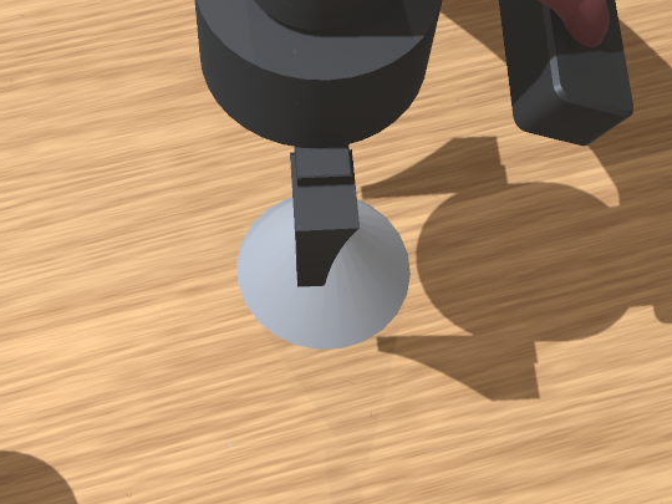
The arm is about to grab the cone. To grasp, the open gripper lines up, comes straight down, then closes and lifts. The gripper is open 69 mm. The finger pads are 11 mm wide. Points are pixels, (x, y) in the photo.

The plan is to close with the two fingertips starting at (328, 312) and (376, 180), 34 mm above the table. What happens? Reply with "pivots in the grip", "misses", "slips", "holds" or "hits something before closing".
slips
